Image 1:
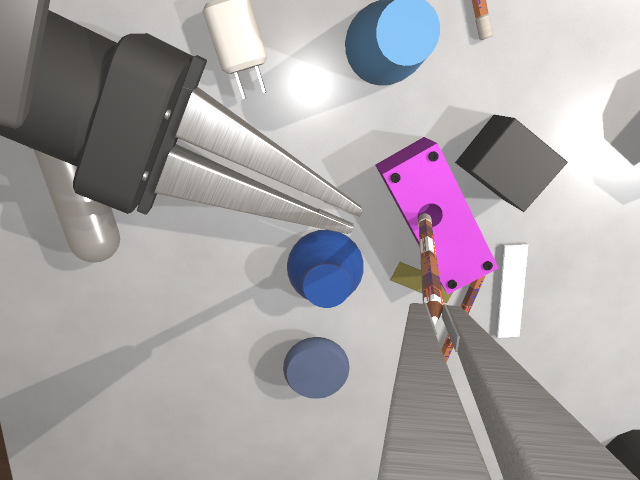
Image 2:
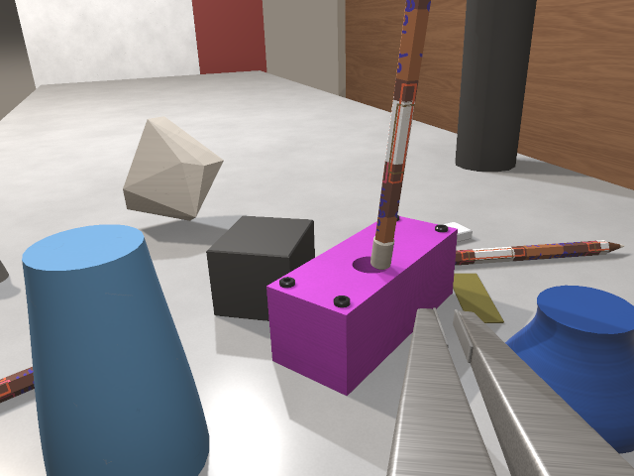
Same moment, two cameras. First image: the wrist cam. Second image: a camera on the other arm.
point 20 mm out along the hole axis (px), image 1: [438, 225]
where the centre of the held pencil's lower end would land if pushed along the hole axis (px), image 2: [380, 266]
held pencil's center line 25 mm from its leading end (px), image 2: [388, 210]
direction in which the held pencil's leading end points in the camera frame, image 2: [-0.05, 0.83, 0.56]
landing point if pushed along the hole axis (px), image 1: [424, 219]
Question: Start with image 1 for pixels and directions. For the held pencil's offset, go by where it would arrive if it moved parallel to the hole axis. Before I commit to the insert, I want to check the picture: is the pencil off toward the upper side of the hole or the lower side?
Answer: It's off toward the lower side in the picture.
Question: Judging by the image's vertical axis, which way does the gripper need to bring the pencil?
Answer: Up
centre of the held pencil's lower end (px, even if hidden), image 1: [424, 219]
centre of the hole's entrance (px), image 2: [371, 264]
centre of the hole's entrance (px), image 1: [430, 215]
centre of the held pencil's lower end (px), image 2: [380, 265]
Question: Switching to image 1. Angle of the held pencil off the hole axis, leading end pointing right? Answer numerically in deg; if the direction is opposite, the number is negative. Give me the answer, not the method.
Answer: 12
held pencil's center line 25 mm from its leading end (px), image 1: [425, 231]
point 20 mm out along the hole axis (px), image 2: [371, 217]
